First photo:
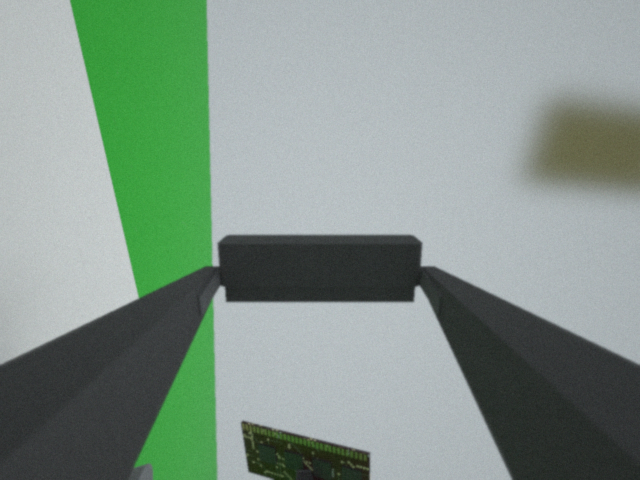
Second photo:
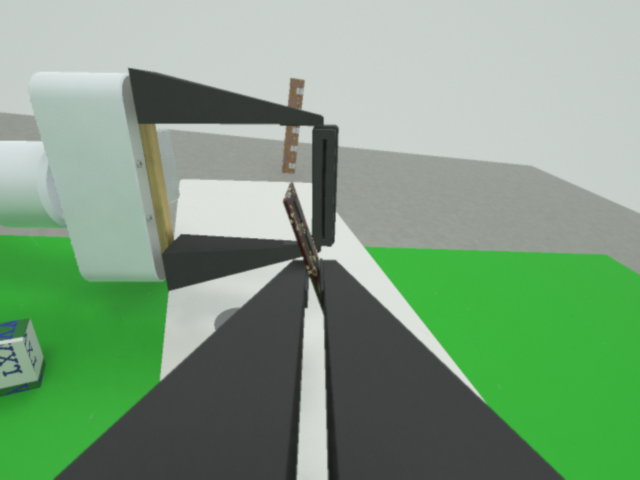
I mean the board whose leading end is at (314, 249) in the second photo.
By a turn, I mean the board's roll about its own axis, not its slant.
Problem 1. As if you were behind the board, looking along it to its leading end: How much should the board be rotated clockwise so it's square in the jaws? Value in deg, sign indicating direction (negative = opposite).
18
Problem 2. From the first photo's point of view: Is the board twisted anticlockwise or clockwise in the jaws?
clockwise
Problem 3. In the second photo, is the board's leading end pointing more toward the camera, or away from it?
away
